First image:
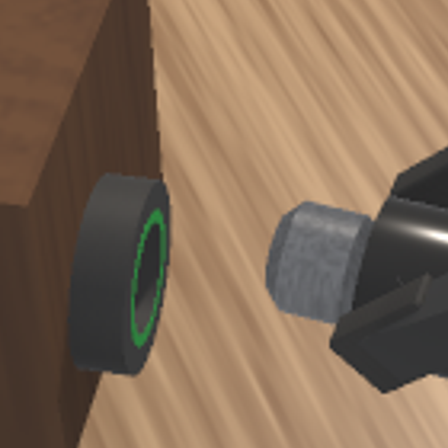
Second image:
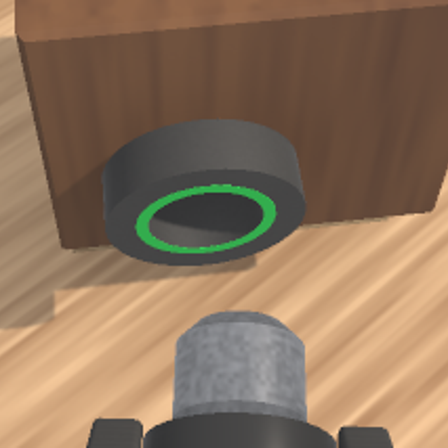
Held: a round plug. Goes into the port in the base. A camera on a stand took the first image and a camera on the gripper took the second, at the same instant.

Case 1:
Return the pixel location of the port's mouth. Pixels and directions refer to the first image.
(148, 278)
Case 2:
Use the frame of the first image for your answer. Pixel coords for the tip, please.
(277, 251)
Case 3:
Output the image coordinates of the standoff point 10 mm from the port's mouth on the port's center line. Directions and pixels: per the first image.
(215, 287)
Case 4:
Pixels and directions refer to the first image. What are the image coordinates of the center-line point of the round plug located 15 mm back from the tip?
(379, 277)
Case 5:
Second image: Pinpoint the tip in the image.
(240, 328)
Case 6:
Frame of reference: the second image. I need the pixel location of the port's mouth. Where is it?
(206, 220)
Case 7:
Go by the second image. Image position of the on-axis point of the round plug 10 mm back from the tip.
(239, 409)
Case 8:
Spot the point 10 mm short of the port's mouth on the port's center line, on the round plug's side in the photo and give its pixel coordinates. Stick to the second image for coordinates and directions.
(214, 287)
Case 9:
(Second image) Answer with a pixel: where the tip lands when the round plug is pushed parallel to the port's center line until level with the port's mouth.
(221, 195)
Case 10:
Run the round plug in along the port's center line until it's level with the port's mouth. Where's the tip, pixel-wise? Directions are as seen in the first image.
(148, 234)
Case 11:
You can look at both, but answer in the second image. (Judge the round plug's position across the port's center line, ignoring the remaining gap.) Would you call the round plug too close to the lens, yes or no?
Yes
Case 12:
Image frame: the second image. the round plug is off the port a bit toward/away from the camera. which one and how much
toward, 7 mm
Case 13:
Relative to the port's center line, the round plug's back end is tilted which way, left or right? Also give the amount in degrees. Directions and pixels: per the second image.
Left, 8°
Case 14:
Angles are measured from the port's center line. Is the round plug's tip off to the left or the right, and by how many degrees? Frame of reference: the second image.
The right, 8°
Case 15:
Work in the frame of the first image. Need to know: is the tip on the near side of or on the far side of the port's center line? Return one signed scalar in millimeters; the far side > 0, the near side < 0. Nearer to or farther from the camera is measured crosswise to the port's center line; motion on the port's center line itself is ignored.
-4
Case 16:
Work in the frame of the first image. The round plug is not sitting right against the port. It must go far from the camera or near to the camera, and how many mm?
Far from the camera, by 4 mm.
